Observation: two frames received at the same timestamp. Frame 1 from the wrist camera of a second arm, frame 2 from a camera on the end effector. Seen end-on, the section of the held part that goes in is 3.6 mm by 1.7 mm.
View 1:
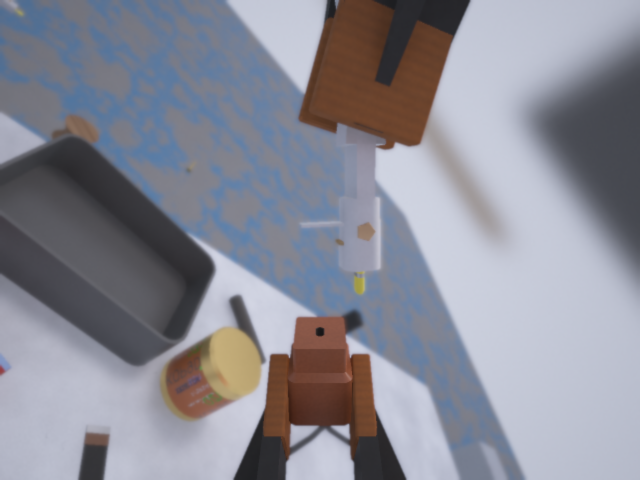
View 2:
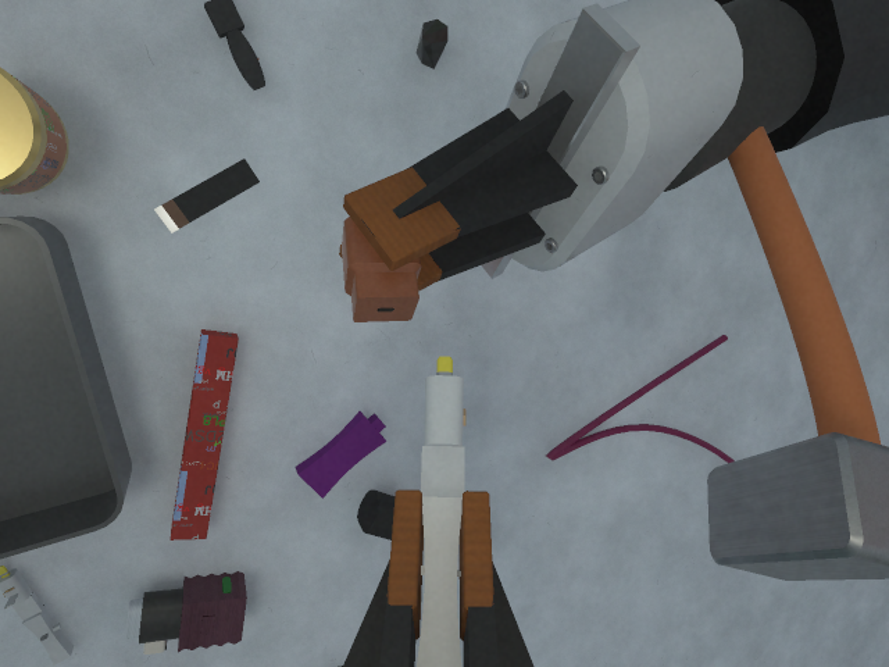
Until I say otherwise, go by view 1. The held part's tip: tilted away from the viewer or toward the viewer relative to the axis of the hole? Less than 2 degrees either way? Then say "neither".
Toward
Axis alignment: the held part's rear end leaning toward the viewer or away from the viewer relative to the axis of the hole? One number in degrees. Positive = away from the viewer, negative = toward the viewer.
+9
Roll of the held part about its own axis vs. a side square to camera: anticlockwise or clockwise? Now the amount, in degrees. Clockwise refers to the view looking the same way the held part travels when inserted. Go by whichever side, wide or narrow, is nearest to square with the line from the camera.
Can't tell exactly from this view: somewhere between 4 degrees clockwise and 24 degrees anticlockwise. A closer look or another angle would help.
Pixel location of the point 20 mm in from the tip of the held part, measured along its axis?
[359, 201]
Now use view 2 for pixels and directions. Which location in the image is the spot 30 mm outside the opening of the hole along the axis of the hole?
[398, 427]
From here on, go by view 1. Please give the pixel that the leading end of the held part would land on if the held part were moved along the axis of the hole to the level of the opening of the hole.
[356, 357]
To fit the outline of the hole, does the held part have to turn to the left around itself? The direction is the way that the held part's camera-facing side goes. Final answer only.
Yes
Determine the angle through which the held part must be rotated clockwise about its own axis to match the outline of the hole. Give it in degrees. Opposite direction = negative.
+12
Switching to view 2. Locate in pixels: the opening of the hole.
[385, 309]
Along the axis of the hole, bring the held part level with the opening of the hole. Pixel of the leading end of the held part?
[435, 292]
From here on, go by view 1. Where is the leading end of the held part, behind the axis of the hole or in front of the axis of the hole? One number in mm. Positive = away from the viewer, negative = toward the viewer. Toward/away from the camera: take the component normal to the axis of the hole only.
-10.5
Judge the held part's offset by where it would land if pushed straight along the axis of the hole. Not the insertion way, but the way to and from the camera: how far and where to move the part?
10.5 mm farther from the camera
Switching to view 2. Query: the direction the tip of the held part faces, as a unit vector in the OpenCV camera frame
[0.02, -0.91, 0.42]
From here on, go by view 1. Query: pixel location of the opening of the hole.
[320, 331]
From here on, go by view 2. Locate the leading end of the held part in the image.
[444, 357]
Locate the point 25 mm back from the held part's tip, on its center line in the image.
[442, 468]
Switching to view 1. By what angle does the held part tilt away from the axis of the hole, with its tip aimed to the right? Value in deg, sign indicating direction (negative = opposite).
+1
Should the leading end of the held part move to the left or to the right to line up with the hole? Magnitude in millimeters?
9.1 mm left
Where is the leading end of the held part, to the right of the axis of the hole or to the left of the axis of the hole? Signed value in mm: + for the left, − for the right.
-9.1
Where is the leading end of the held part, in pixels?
[359, 292]
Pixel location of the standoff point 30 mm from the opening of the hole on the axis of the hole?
[320, 220]
